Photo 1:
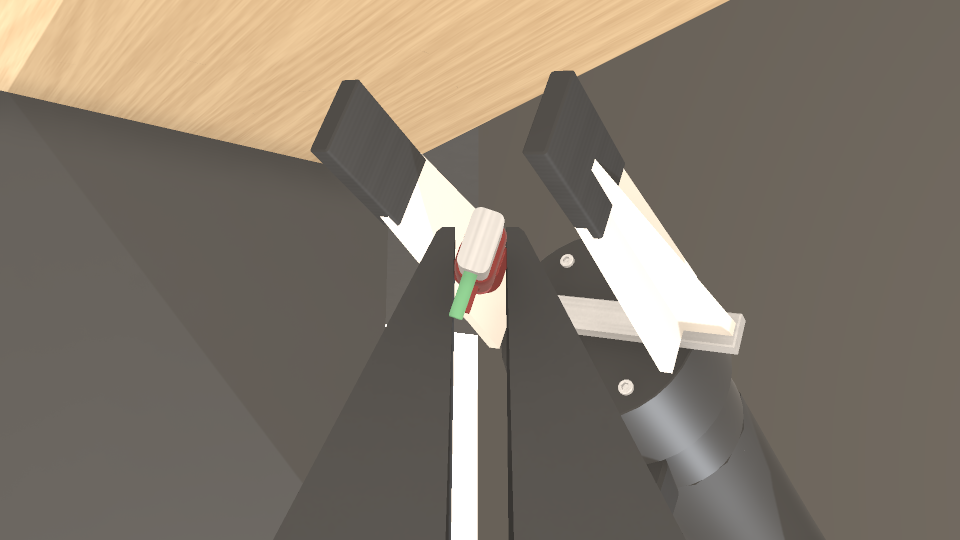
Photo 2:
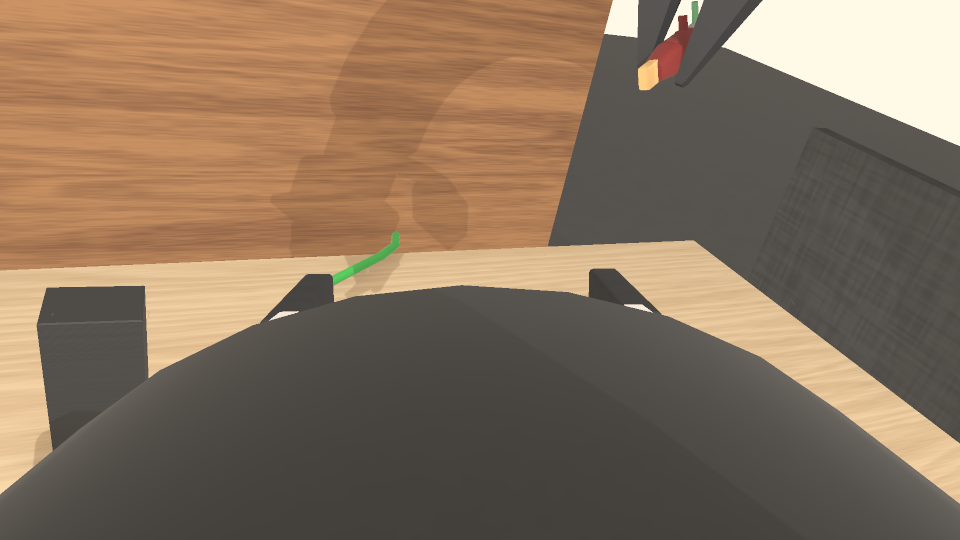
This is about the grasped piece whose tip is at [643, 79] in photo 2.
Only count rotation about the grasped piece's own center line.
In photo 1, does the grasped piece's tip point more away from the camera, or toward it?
away
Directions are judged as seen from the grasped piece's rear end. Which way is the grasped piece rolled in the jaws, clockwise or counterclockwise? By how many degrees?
19° clockwise
